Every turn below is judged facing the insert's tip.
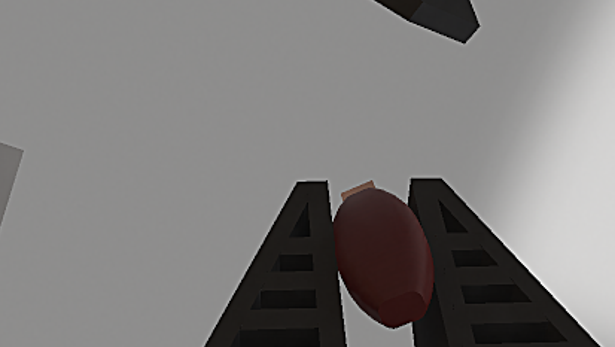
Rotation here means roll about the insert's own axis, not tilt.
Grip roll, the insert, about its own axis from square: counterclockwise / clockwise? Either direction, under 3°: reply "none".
Clockwise
